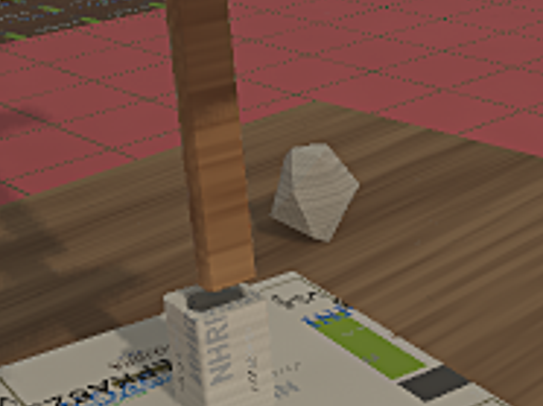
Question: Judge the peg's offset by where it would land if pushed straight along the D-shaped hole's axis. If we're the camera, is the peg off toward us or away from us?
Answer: toward us
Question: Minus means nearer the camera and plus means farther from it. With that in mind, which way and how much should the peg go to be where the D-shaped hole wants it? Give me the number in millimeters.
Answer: +2.5 mm
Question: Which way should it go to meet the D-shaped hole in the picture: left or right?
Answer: Left
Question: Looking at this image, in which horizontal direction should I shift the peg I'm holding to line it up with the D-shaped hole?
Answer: To the left.
